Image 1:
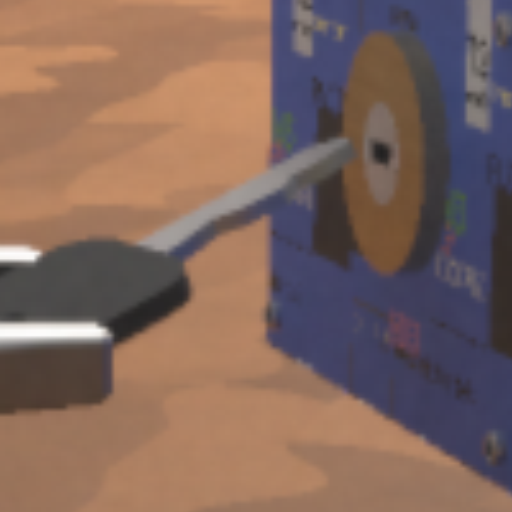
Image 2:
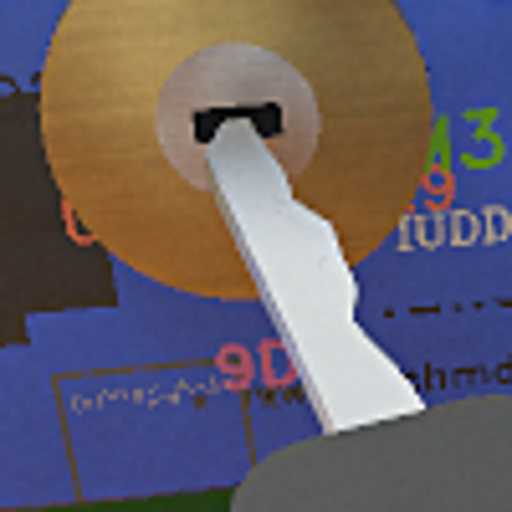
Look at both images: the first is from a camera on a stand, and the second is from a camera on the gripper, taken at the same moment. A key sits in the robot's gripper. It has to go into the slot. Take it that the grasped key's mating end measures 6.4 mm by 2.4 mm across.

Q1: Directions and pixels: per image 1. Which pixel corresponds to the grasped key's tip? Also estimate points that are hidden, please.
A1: (349, 147)
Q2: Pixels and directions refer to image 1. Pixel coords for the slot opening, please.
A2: (381, 153)
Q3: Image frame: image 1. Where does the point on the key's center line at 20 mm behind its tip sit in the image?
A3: (220, 219)
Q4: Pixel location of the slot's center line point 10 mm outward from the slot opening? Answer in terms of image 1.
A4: (300, 156)
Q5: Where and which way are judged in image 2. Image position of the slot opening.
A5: (237, 122)
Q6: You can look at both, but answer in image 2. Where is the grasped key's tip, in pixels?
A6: (234, 132)
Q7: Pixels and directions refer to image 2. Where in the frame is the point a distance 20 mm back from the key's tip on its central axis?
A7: (327, 321)
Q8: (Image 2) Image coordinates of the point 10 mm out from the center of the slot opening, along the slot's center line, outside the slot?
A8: (234, 174)
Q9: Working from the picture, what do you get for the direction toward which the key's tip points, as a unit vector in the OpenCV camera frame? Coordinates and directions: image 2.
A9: [-0.38, -0.77, 0.51]
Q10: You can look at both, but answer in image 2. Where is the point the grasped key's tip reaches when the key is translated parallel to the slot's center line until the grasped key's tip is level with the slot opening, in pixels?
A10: (235, 112)
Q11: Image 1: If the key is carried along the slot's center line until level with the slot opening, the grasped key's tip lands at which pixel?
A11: (381, 146)
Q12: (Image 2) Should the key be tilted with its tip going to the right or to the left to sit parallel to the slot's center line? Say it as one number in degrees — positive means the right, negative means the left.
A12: +21
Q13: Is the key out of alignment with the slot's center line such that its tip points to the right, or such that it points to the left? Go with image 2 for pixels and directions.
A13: left
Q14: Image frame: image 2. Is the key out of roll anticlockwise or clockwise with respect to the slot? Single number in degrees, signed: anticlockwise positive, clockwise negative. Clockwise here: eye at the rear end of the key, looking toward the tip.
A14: -4
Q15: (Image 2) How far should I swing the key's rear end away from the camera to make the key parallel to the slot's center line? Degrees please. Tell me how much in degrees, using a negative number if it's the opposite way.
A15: -19
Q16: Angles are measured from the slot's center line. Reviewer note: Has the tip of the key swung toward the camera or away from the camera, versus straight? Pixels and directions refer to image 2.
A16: The tip has swung 19° toward the camera.
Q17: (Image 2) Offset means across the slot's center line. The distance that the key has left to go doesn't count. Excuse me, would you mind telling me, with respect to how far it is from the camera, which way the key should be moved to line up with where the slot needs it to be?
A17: Farther from the camera
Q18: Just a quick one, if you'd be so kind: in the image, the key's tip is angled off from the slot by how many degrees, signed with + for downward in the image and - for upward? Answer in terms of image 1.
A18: -24°
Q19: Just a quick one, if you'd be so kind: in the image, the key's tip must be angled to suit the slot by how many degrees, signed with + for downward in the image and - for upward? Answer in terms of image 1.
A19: +24°
